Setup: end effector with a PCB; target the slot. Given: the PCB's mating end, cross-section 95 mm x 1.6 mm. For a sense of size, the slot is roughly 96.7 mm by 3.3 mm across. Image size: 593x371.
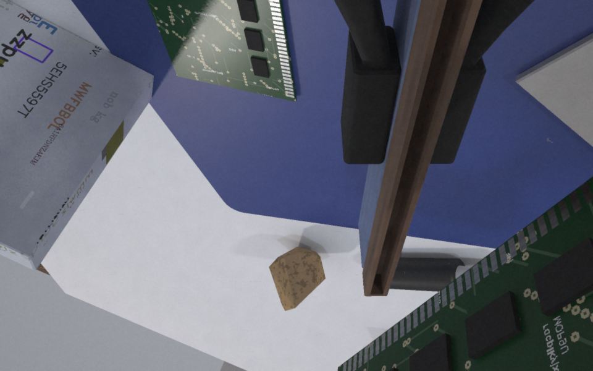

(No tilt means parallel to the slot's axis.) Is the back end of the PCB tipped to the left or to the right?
left
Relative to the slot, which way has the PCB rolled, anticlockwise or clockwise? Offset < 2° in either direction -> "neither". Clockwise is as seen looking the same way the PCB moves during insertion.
Clockwise
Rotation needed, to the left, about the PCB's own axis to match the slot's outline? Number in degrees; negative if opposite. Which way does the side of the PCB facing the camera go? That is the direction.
+28
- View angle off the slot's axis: 56°
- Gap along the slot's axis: 0.0174 m
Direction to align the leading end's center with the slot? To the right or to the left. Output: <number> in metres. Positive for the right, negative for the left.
-0.0130
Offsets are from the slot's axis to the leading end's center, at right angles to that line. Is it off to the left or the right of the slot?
right
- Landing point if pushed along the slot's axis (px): (476, 164)
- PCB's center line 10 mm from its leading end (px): (507, 302)
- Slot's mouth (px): (406, 187)
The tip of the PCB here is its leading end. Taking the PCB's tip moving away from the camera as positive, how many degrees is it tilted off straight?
14°
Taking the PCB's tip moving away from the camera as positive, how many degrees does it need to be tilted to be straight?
-14°
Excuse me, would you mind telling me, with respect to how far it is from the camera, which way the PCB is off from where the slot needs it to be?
Too near the camera
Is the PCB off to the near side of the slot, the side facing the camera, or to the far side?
near
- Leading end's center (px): (498, 251)
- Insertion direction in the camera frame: [-0.01, -0.81, 0.58]
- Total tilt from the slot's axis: 15°
